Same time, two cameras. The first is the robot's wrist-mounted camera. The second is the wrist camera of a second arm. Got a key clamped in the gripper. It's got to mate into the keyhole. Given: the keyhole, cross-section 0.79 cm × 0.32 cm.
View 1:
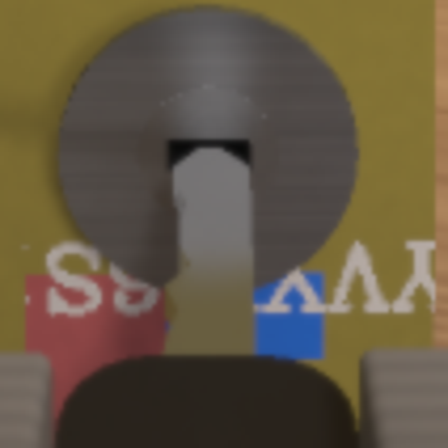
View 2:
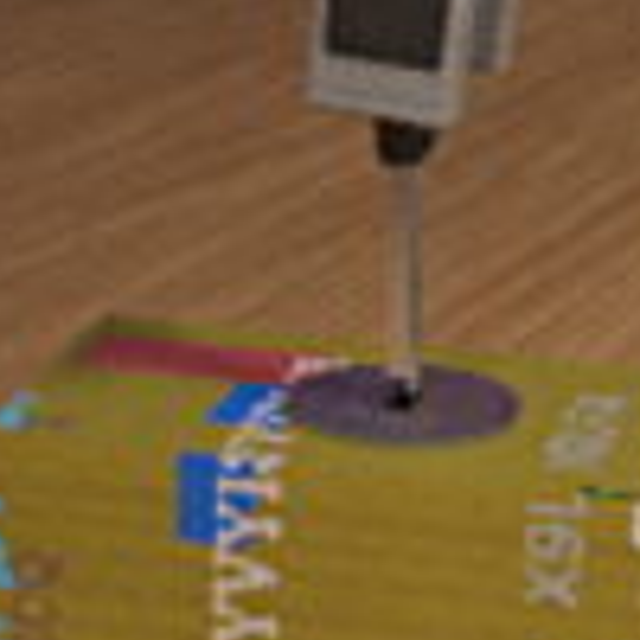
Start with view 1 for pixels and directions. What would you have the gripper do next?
It's lined up and straight, so push it straight in.
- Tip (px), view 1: (209, 162)
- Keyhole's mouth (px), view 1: (208, 155)
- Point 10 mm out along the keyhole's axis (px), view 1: (208, 218)
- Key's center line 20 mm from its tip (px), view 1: (208, 303)
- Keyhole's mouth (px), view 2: (402, 400)
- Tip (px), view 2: (403, 391)
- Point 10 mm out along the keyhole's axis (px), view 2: (405, 319)
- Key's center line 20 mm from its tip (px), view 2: (407, 227)
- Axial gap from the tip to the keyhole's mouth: 1.2 mm
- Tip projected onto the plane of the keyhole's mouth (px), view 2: (402, 401)
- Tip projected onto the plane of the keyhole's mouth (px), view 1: (209, 155)
